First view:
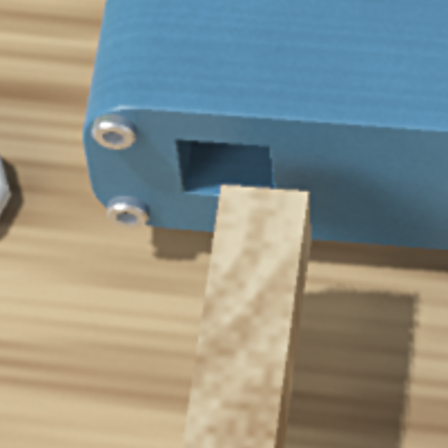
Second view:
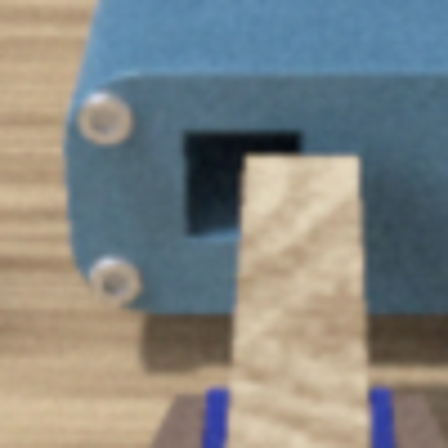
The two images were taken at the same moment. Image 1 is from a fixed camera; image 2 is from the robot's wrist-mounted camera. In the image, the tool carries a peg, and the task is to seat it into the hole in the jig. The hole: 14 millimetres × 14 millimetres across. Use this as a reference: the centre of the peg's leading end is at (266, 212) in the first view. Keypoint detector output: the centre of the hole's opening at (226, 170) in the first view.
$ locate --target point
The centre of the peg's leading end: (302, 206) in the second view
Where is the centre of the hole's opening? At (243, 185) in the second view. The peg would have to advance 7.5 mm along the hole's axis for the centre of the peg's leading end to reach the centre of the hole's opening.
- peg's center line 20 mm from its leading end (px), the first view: (250, 328)
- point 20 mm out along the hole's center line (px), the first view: (209, 283)
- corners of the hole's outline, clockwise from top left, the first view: (176, 140), (270, 147), (274, 199), (183, 192)
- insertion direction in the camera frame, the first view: [0.11, -0.89, 0.44]
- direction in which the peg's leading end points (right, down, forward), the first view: [0.11, -0.89, 0.44]
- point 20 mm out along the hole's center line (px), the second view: (238, 264)
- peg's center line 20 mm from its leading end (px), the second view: (301, 289)
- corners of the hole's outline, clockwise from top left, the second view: (183, 132), (301, 132), (301, 237), (187, 237)
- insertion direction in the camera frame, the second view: [0.00, -0.53, 0.85]
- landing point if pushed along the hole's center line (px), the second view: (302, 178)
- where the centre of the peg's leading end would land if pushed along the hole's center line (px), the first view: (272, 170)
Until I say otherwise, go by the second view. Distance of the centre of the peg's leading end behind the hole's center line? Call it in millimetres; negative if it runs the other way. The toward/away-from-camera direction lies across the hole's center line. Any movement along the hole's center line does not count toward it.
-1
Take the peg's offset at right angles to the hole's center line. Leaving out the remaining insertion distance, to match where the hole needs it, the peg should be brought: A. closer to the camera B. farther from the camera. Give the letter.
B
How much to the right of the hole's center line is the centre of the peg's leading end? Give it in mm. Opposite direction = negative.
+7
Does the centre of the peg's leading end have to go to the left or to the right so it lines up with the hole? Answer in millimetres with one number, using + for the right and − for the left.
-7
